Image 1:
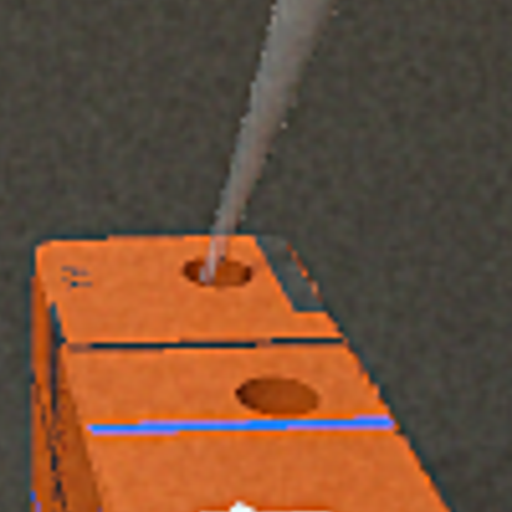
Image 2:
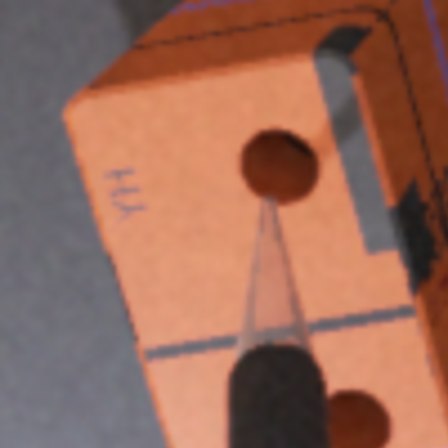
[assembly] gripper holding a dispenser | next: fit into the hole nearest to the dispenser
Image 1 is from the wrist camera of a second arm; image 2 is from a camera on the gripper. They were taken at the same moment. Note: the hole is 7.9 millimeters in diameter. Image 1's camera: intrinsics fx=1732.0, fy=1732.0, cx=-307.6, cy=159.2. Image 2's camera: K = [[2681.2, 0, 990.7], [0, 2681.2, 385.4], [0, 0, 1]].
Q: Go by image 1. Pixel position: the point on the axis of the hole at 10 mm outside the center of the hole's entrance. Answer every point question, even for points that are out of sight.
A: (221, 191)

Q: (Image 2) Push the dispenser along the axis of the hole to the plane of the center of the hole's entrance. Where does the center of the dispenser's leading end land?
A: (269, 201)

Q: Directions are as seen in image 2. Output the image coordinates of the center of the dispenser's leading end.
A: (268, 203)

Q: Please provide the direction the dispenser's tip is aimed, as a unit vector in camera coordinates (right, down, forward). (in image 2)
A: [-0.25, -0.39, 0.88]

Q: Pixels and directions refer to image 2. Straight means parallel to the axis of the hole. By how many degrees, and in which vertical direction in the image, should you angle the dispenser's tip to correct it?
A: 2° down

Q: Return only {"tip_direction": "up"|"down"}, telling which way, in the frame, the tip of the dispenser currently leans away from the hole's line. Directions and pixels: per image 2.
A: {"tip_direction": "up"}

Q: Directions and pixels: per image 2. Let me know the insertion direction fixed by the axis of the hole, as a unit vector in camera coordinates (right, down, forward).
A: [0.00, -0.38, 0.93]

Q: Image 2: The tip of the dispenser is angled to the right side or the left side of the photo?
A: It is angled to the left side.

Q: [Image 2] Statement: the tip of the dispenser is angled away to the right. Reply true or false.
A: false

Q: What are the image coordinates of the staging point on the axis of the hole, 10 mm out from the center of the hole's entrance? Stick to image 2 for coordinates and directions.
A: (253, 198)

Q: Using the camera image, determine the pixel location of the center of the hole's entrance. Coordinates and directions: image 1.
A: (217, 272)

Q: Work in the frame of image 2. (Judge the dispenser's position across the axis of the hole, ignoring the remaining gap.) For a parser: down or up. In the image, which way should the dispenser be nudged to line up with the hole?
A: up

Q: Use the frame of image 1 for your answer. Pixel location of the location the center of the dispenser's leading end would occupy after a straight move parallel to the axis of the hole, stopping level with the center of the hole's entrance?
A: (205, 285)

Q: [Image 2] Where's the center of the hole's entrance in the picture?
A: (279, 167)

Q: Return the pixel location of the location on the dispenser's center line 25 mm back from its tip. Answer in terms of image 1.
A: (279, 79)

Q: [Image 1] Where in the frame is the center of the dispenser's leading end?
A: (206, 281)
